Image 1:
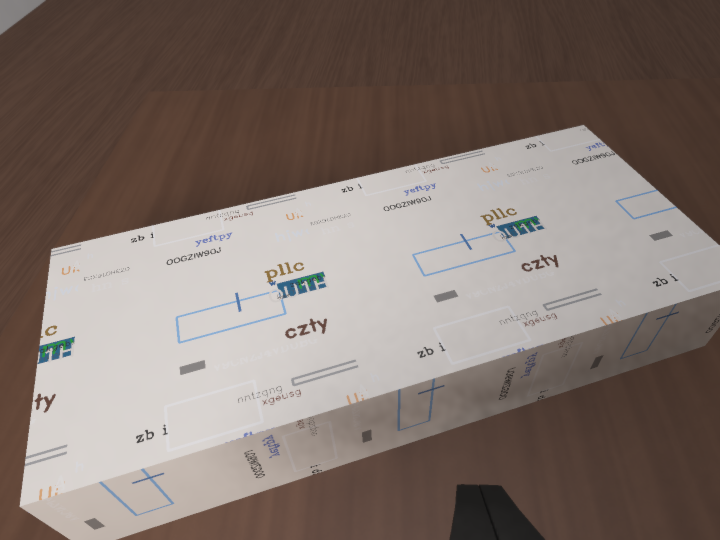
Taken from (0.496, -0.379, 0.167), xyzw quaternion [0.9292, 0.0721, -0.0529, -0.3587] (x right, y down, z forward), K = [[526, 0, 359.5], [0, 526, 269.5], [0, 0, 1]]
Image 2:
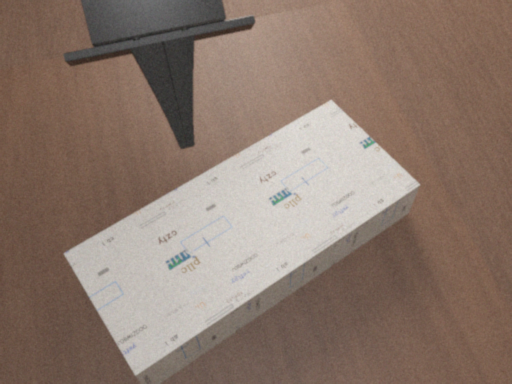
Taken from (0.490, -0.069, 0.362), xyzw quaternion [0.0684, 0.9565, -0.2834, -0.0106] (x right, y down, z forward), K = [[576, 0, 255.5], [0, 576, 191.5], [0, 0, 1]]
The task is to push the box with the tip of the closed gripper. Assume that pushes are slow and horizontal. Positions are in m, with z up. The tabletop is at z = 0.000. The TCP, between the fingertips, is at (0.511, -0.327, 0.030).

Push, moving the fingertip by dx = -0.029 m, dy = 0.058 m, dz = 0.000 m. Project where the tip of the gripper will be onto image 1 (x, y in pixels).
(392, 302)

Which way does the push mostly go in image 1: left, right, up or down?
up

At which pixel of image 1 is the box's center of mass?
(380, 297)

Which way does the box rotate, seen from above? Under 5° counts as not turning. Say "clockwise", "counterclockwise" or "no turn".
no turn

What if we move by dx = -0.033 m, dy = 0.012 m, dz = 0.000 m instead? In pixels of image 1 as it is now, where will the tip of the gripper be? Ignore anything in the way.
(355, 428)

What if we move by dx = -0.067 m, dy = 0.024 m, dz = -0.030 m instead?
(269, 421)
